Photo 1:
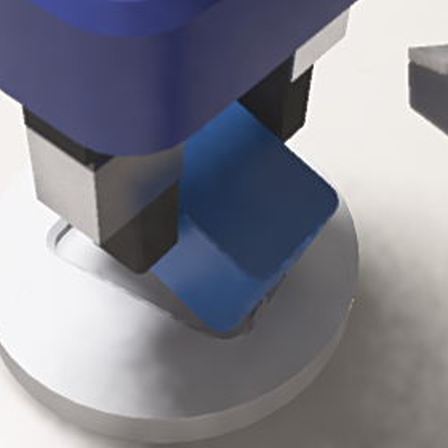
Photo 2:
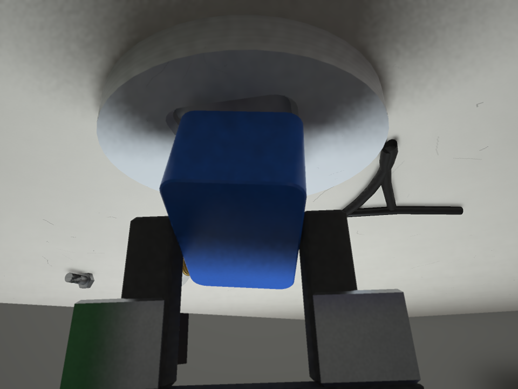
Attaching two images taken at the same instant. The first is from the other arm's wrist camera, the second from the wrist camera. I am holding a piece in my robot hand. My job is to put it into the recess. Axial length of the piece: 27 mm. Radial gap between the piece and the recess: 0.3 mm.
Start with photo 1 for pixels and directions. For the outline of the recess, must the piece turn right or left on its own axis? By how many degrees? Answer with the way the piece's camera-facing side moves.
Right, 9 deg
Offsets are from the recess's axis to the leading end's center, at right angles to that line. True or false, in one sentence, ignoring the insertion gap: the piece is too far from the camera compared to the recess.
False, it is not too far from the camera.
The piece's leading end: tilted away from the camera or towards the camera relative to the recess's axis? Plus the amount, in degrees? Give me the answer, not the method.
Away, 8 deg
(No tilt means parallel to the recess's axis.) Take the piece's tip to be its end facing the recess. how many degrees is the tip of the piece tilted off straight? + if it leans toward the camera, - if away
-8°
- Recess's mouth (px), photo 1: (175, 240)
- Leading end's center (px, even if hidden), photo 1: (185, 217)
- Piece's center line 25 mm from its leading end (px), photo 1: (214, 162)
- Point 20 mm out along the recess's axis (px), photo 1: (174, 190)
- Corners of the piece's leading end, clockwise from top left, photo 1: (60, 179), (154, 115), (303, 252), (221, 338)
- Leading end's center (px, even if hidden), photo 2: (245, 178)
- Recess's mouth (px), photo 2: (246, 153)
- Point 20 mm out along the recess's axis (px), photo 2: (247, 205)
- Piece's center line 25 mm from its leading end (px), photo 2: (238, 240)
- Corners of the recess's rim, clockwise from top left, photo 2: (166, 114), (289, 96), (301, 180), (219, 189)
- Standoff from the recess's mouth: 11.4 mm
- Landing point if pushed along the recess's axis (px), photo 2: (244, 149)
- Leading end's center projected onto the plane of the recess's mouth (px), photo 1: (184, 244)
